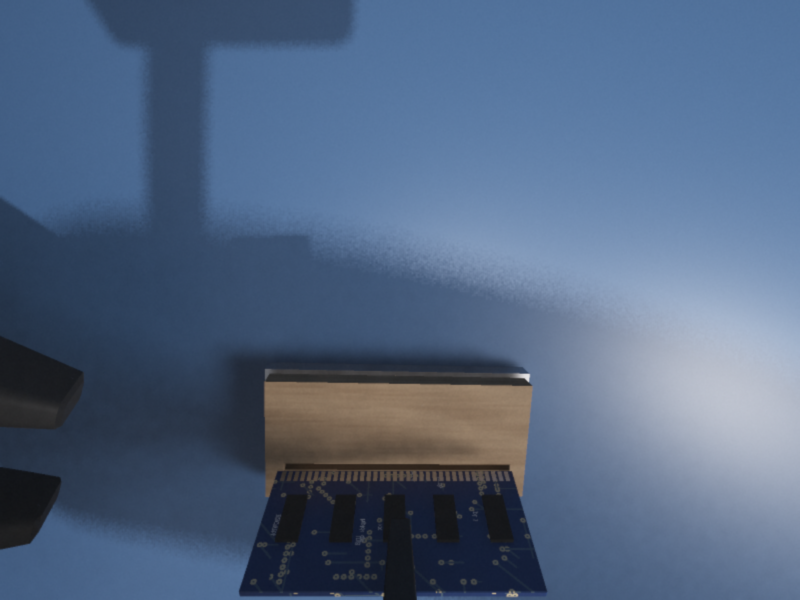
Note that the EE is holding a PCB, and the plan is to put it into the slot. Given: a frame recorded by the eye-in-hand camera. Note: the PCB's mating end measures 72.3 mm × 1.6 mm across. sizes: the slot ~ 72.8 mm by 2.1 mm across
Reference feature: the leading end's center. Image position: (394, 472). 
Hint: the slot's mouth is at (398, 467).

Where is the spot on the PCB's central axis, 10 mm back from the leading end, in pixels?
(394, 498)
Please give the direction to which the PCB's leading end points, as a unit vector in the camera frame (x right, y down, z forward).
[0.00, -0.42, 0.91]
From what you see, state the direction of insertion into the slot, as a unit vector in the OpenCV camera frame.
[-0.06, -0.18, 0.98]
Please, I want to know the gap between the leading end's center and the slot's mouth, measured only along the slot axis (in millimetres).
5.9 mm
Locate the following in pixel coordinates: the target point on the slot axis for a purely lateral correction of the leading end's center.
(399, 477)
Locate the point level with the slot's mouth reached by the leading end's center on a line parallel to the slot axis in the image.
(393, 462)
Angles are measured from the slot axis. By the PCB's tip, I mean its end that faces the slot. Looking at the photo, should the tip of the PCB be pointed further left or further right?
It should be pointed further left.
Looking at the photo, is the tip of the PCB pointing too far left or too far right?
It's pointing too far right.
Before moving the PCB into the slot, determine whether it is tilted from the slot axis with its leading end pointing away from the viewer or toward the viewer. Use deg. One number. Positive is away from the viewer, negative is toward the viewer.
-14
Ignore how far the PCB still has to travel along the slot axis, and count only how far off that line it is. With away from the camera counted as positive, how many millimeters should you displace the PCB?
1.9 mm
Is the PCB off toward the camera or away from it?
toward
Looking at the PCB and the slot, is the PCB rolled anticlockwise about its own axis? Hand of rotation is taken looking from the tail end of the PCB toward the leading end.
Yes
